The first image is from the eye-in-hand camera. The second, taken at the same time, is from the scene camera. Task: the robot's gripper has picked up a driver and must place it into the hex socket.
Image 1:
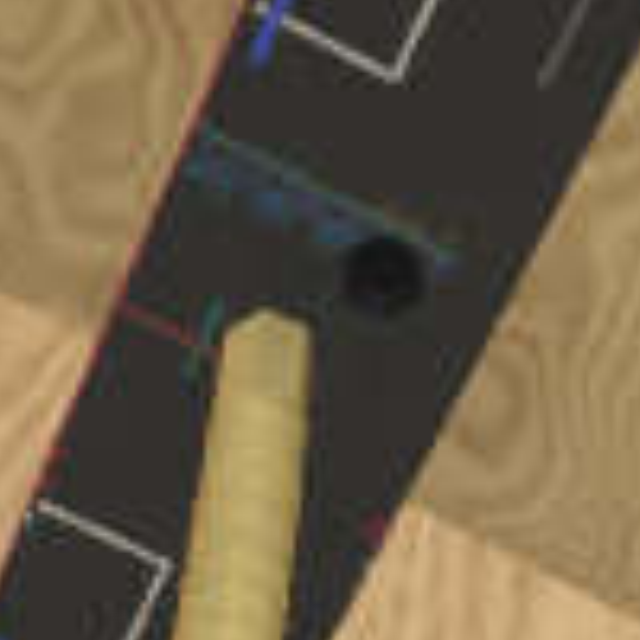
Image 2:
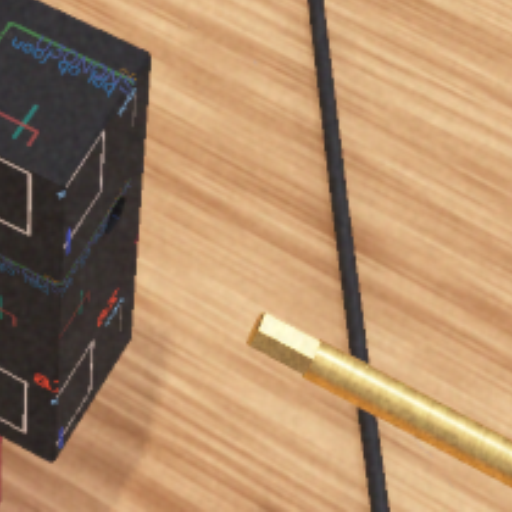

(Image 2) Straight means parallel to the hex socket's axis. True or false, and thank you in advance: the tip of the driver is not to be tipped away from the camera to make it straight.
False
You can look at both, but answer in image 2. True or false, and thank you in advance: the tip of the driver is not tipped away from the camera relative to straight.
True
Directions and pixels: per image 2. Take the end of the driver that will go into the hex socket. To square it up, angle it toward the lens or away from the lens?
Away from the lens
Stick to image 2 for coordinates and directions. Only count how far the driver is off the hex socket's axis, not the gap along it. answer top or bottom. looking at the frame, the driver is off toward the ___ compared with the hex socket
bottom
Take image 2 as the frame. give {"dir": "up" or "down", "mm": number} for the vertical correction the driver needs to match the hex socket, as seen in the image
{"dir": "up", "mm": 6}
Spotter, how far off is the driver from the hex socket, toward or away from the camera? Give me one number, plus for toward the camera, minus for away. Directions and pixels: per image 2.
+3 mm
